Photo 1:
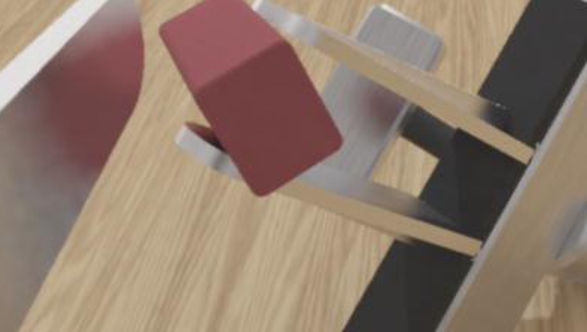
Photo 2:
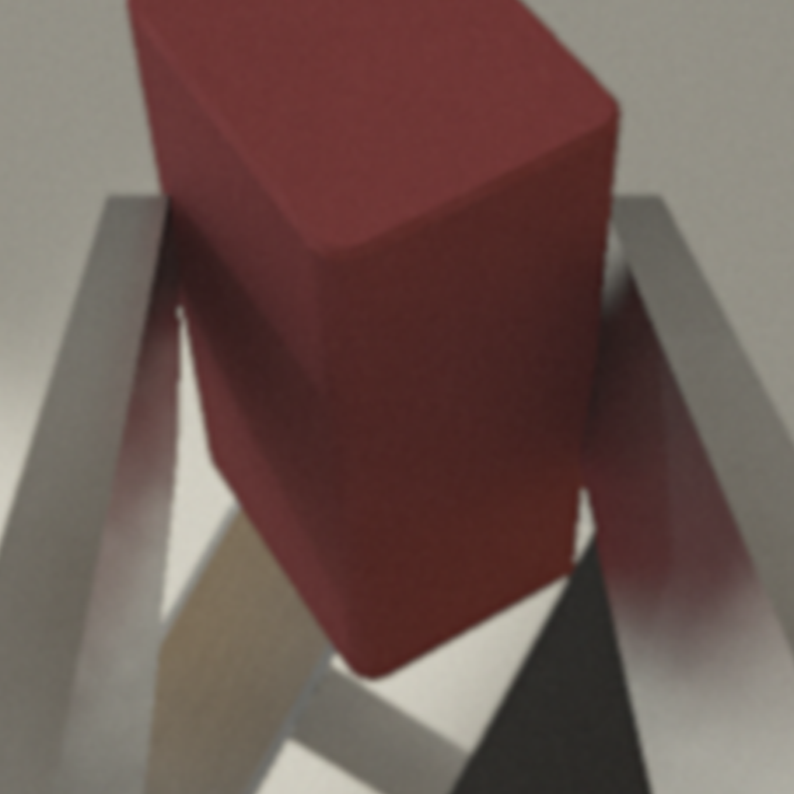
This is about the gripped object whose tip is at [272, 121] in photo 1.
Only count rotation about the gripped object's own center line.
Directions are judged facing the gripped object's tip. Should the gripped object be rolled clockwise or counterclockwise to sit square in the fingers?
Counterclockwise
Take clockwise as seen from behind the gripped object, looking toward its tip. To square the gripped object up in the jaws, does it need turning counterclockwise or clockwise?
Clockwise
